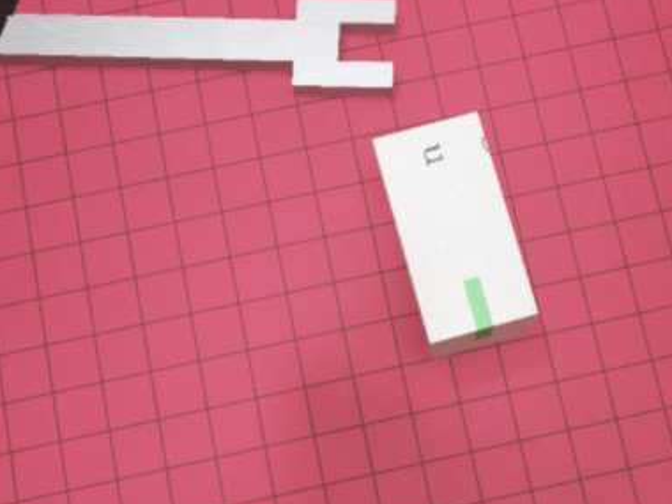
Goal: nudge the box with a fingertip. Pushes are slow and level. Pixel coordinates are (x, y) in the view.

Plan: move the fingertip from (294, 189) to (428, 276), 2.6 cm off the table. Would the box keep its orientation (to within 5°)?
No.
